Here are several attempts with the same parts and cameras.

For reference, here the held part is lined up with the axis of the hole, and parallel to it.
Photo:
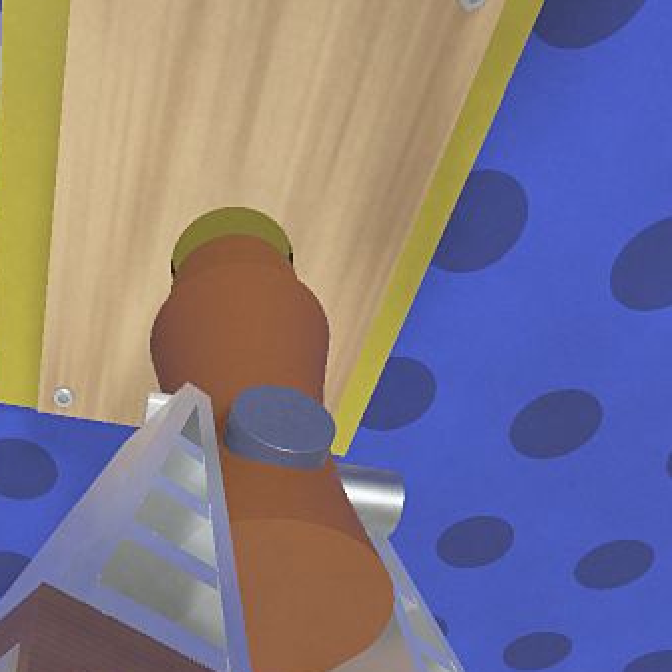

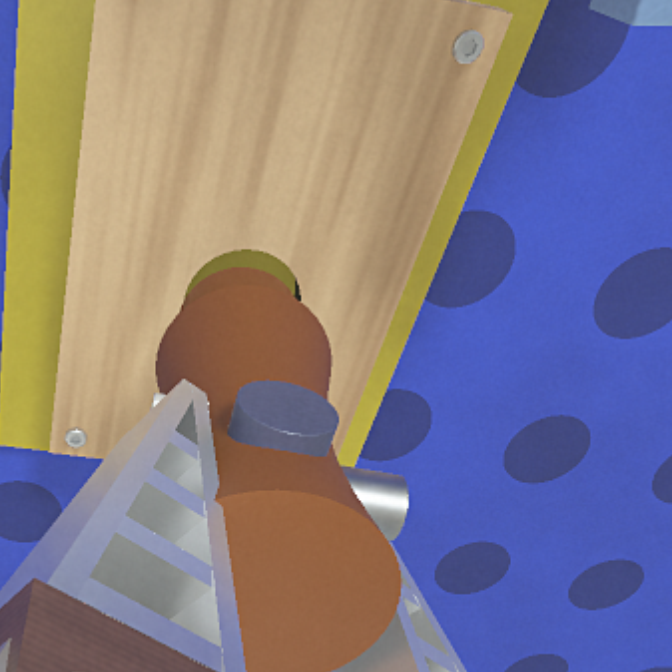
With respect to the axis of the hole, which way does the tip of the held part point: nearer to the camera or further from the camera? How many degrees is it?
5 deg further
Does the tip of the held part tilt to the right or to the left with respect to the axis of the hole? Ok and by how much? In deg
3 deg right
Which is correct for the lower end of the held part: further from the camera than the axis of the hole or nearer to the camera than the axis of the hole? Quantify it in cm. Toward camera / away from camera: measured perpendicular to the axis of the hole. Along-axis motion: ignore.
0.1 cm nearer

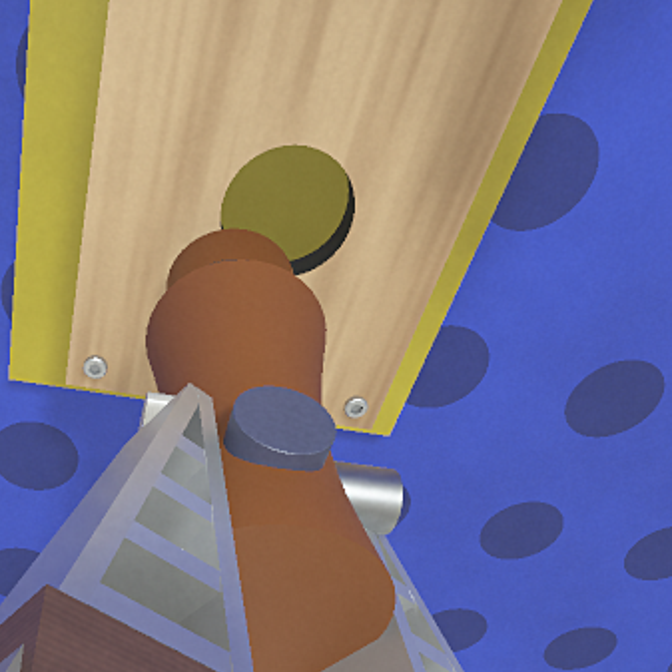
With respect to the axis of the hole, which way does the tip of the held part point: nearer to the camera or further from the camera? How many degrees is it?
2 deg nearer
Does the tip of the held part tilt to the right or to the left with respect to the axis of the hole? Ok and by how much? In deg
1 deg right
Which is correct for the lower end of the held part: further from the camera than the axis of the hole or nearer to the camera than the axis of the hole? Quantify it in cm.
0.9 cm further

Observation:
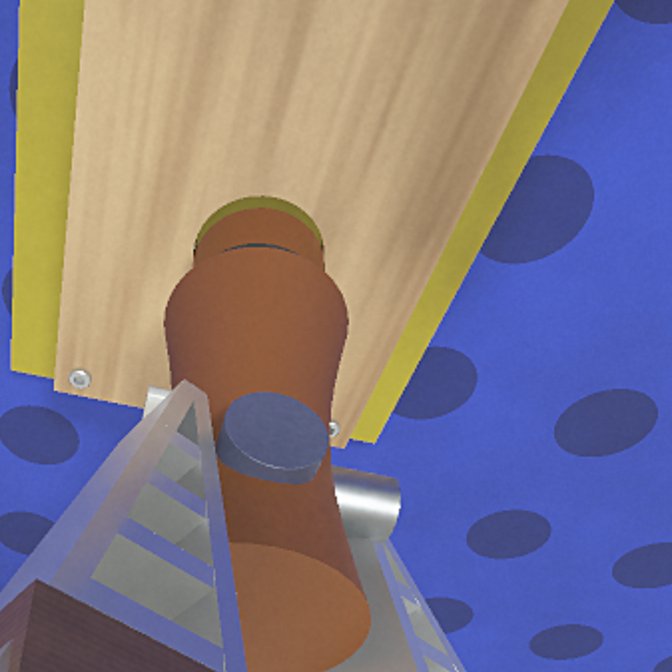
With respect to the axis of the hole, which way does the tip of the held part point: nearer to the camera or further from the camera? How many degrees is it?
0 deg
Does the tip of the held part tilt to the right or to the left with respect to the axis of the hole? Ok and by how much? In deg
0 deg
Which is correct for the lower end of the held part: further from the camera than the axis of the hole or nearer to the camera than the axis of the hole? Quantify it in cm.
0.0 cm
